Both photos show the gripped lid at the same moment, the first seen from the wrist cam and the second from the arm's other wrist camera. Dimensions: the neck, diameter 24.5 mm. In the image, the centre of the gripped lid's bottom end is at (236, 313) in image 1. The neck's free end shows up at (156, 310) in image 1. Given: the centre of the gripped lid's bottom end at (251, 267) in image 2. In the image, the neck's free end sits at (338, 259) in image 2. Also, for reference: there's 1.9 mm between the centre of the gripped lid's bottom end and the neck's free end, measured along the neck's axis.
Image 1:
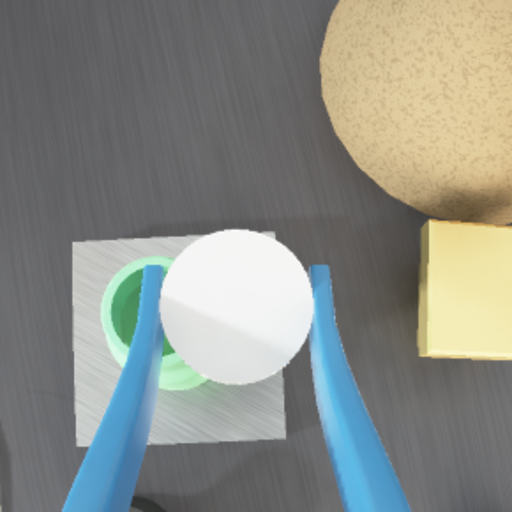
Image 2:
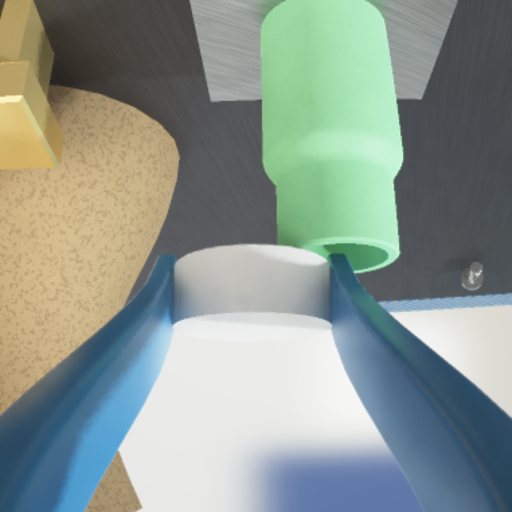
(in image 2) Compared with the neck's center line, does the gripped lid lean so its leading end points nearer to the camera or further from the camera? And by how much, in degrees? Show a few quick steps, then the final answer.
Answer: If it were straight, the gripped lid would be seen about 74° from end-on
It's seen about 74° from end-on
Its rear end leans 74 - 74 = 0°
Final answer: 0°

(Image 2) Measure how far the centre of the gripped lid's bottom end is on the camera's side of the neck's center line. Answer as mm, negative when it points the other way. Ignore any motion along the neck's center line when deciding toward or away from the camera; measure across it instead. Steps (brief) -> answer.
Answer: Leading end at (251, 267), neck at (338, 259)
Gap along the axis ≈ 1.9 mm
Pushed straight on, it lands at (251, 258)
Its miss has a component of 3.0 px nearer to the camera
Scale that way ≈ 1.47 px/mm
Offset = 3.0 / 1.47 = 2.0 mm
Final answer: 2.0

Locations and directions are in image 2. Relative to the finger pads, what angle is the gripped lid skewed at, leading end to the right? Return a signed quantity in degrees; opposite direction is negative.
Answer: 0
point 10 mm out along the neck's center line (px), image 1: (151, 304)
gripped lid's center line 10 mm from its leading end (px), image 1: (236, 306)
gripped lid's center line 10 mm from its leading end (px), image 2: (252, 317)
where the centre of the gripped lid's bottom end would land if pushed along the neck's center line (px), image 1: (236, 314)
